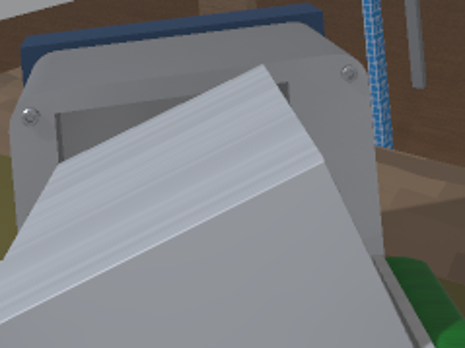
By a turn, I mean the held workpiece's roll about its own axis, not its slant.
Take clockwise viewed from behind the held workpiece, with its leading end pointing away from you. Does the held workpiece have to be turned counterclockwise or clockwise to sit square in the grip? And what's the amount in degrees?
25° clockwise
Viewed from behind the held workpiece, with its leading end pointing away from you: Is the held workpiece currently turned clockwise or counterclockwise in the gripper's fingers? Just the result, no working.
Counterclockwise
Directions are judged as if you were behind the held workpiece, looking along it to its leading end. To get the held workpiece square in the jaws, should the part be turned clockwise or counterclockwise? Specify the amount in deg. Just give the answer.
25° clockwise
